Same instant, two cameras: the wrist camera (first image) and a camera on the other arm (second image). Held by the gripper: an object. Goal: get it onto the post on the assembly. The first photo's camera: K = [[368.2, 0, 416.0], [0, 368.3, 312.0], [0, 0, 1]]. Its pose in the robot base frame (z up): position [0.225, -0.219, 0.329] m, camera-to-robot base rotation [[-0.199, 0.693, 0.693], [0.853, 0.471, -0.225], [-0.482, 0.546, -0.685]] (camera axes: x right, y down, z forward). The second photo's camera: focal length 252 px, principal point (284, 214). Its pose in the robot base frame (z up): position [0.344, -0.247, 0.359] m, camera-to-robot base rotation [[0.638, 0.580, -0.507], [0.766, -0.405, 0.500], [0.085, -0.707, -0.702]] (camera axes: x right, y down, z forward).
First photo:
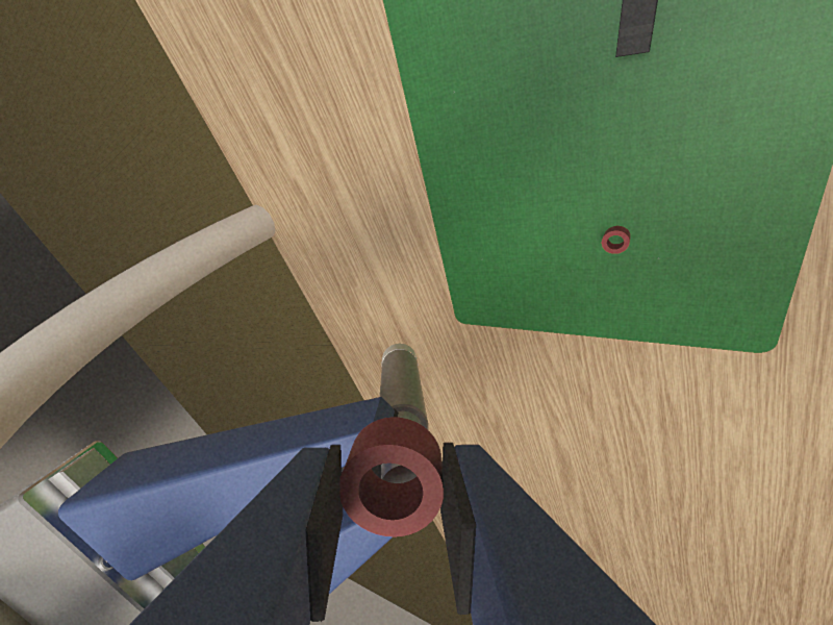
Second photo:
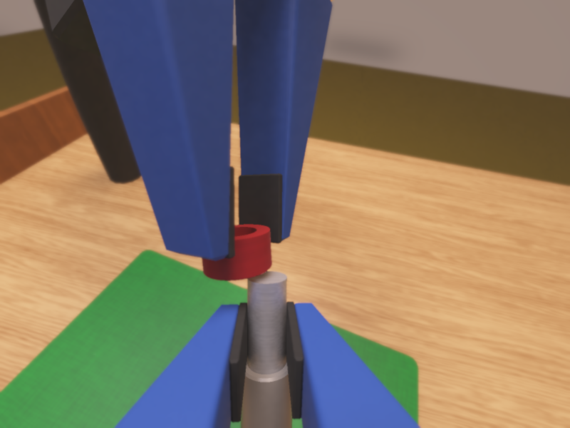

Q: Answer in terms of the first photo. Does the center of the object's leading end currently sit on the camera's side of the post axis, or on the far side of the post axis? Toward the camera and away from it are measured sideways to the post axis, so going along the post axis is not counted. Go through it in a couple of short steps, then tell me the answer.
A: The first photo: leading end at (396, 458), post at (405, 486)
The second photo: leading end at (238, 267), post at (267, 276)
Let g be the gap along the axis, d the offset away from the first photo's camera, and s the offset to the right in the first photo
s ≈ -2.0 mm
In the first photo it looks -5.8 mm out along the axis: 0.61 g + 0.79 d + 0.01 s = -5.8
In the second photo it looks 3.0 mm out along the axis: 0.95 g - 0.16 d + 0.26 s = 3.0
Solving: g = 2.2 mm, d = -9.0 mm
Answer: Camera's side

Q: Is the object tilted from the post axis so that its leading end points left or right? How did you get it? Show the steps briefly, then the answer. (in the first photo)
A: Leading end at (396, 458)
10 mm back along its center line: (391, 488)
If it were straight, that would be at (396, 488)
The difference has a component of 5.3 px left
At about 5.07 px/mm, that's 5.3 / 5.07 = 1.0 mm
Its tail end leans asin(1.0 / 10) = 6° that way, so its leading end points right
Answer: Right

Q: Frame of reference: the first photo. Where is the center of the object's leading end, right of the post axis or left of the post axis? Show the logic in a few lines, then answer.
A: Leading end at (396, 458), post at (405, 486)
Gap along the axis ≈ 2.1 mm
Pushed straight on, it lands at (396, 452)
Its miss has a component of 8.5 px left
Scale that way ≈ 4.31 px/mm
Offset = 8.5 / 4.31 = 2.0 mm
Answer: Left

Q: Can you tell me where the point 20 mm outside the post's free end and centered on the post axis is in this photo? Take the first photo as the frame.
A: (409, 560)

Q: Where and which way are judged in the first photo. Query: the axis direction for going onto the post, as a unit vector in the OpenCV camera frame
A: [-0.06, -0.22, 0.97]

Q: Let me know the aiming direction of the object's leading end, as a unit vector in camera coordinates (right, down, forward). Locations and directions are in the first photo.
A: [0.04, -0.21, 0.98]

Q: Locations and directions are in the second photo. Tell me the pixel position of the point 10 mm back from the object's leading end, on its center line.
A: (235, 234)

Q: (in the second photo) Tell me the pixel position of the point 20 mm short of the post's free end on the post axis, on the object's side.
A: (267, 208)

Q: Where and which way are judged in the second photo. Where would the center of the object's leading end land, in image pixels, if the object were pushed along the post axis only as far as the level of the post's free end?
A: (238, 274)
